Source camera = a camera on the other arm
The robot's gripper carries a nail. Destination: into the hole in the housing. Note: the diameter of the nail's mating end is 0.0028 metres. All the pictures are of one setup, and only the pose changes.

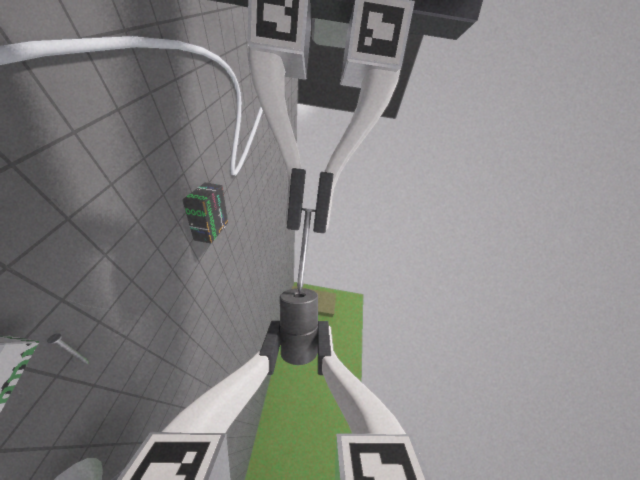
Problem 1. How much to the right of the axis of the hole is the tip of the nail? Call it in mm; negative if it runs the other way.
0.0
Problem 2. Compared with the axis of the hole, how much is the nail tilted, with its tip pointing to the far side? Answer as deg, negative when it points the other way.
+0.9
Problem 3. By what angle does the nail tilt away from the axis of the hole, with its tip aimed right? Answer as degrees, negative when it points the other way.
-6.2
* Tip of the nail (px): (299, 293)
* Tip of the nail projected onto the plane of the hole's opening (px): (299, 294)
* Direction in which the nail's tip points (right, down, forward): [-0.12, 0.98, 0.18]

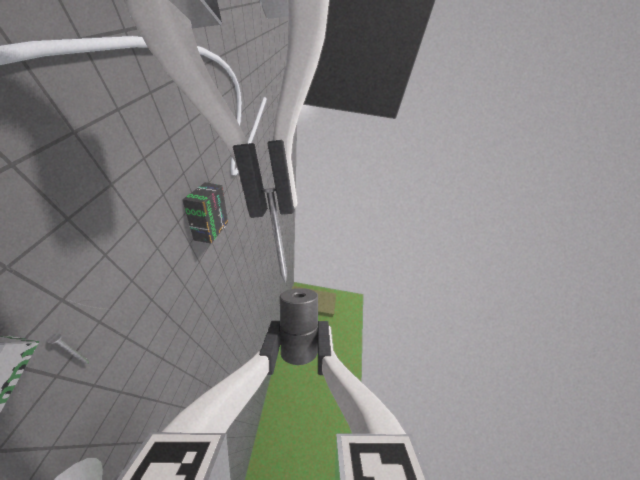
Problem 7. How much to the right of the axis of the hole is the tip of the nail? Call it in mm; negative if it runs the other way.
-5.8
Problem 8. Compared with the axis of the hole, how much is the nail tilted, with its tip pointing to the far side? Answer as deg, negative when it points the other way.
+7.6
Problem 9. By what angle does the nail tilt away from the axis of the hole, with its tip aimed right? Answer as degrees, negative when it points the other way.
+7.6
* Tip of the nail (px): (285, 283)
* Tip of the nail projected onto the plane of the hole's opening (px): (285, 300)
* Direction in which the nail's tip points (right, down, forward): [0.10, 0.94, 0.32]

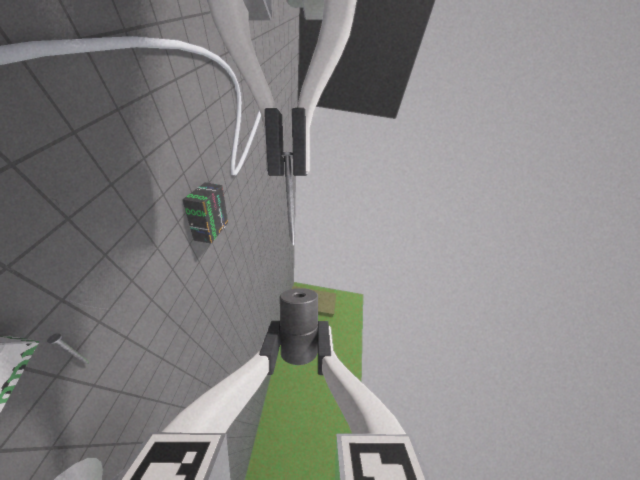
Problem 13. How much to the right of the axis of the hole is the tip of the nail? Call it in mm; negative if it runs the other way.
-2.6
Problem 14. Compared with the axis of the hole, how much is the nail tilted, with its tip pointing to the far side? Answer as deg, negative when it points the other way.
-1.2
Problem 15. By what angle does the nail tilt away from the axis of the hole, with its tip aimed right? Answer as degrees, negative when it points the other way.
+3.3
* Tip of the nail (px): (292, 245)
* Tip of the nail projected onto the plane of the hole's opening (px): (293, 293)
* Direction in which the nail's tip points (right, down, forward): [0.05, 0.99, 0.16]

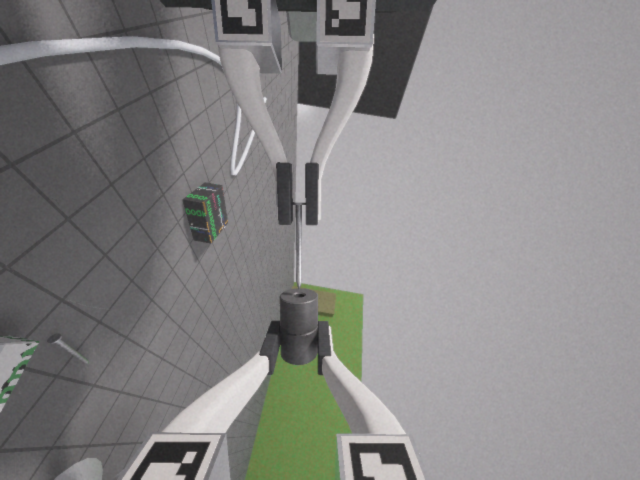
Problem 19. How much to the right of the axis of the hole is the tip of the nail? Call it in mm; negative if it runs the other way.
0.0
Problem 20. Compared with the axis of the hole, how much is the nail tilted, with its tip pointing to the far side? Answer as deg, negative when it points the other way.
0.0
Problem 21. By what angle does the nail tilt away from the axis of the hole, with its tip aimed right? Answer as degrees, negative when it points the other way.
0.0
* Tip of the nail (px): (299, 289)
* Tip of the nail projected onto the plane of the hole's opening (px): (299, 294)
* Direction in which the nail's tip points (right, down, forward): [-0.01, 0.98, 0.18]

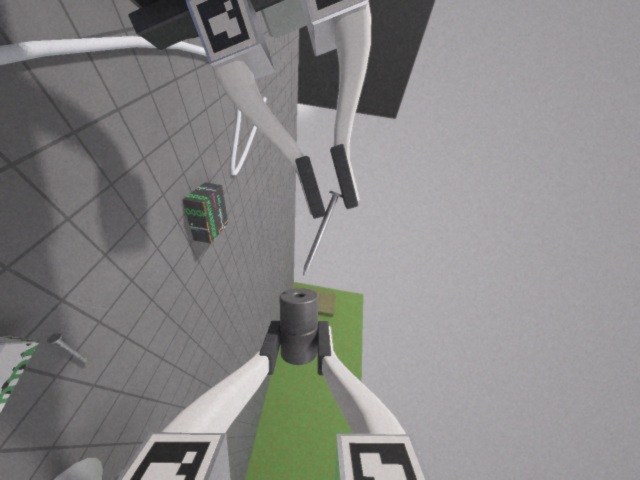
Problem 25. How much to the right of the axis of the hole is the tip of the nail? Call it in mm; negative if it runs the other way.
+1.9
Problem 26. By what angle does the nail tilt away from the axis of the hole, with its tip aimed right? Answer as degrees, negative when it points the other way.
-21.0
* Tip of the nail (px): (303, 275)
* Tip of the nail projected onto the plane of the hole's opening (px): (303, 295)
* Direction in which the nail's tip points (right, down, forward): [-0.37, 0.92, 0.15]

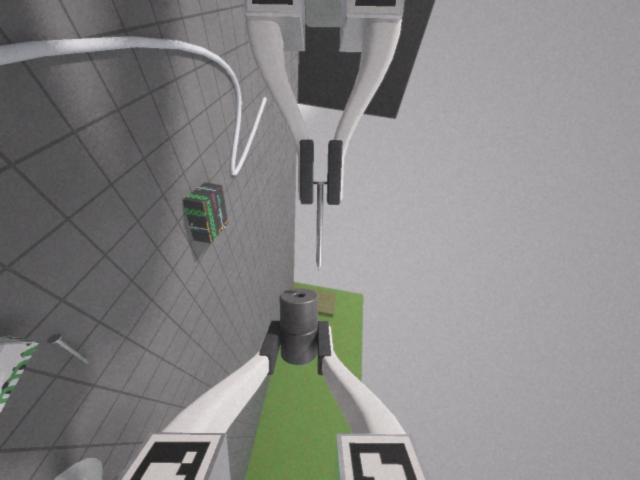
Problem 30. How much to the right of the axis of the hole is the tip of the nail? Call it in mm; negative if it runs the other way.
+8.8
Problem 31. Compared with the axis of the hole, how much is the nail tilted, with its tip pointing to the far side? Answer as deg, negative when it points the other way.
0.0
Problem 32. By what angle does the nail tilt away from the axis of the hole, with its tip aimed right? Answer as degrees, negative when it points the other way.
0.0
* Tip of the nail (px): (319, 271)
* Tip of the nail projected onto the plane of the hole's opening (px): (318, 294)
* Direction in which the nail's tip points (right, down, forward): [-0.01, 0.98, 0.18]

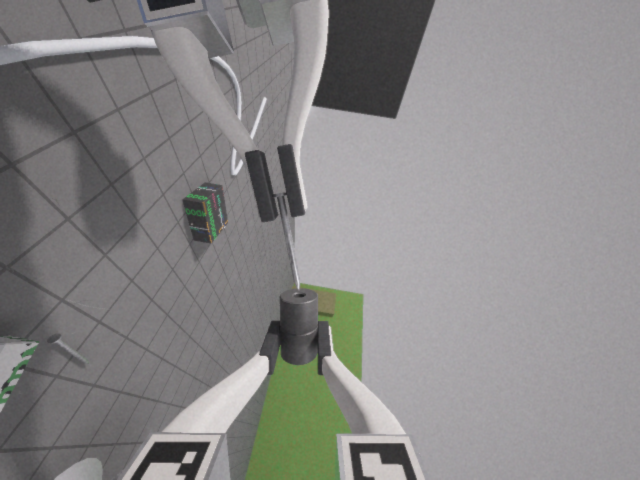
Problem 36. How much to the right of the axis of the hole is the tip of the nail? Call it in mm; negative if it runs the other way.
-0.1
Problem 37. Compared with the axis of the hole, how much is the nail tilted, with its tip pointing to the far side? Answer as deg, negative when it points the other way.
-0.9
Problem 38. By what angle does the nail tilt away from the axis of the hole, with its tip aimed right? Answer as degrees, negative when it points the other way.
+10.4
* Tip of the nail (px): (298, 290)
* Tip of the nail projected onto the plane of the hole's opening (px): (298, 304)
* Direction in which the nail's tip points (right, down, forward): [0.17, 0.97, 0.17]

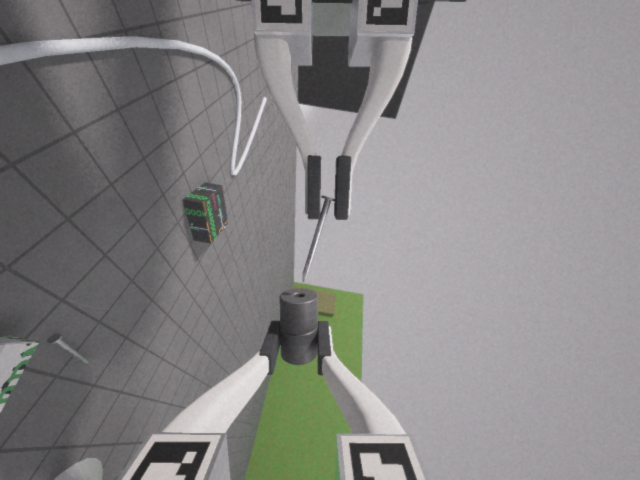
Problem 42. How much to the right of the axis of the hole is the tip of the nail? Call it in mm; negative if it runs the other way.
+1.7
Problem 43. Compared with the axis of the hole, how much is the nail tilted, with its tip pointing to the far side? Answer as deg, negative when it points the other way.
+1.7
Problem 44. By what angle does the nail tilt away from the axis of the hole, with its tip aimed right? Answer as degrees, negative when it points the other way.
-16.0
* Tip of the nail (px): (302, 282)
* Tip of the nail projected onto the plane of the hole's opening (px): (302, 295)
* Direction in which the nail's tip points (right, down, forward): [-0.29, 0.94, 0.18]
